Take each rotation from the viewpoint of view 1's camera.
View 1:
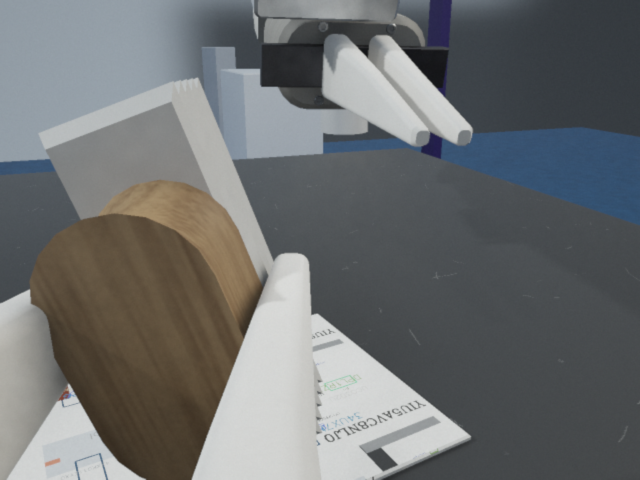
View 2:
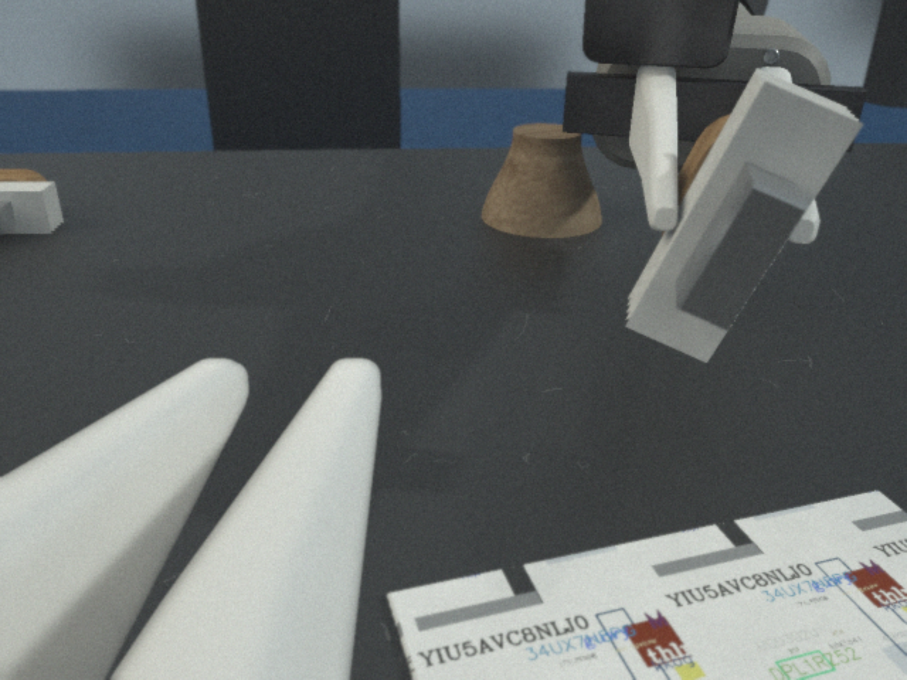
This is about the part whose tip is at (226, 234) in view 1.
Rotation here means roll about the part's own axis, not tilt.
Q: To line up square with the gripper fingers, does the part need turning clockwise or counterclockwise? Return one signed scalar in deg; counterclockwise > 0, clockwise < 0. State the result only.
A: -19.7
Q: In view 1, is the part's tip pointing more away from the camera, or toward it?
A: Away
